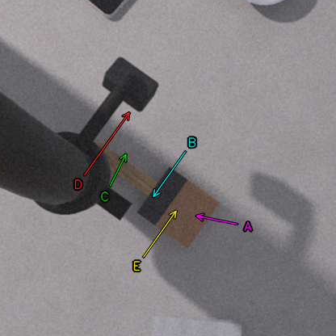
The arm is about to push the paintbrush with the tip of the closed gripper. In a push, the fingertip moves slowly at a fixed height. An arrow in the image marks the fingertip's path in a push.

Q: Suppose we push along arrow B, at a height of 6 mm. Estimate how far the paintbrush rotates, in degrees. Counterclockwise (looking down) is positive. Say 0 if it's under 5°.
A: 0
